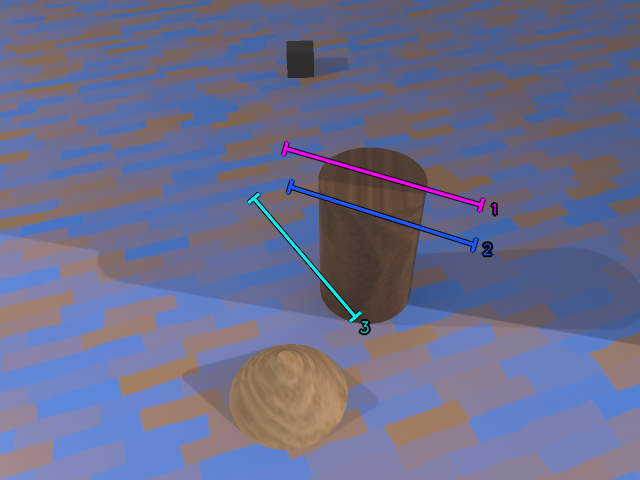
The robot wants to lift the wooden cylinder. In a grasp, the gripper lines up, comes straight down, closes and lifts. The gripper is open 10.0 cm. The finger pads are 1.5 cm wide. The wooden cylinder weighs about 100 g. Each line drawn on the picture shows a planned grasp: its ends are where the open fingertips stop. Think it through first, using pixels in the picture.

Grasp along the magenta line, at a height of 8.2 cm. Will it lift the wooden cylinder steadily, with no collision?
Open fingertips: (285, 148) and (481, 205)
Way in: clear.
Between the pads: nothing. They close 0.3 cm short of it.
Answer: No
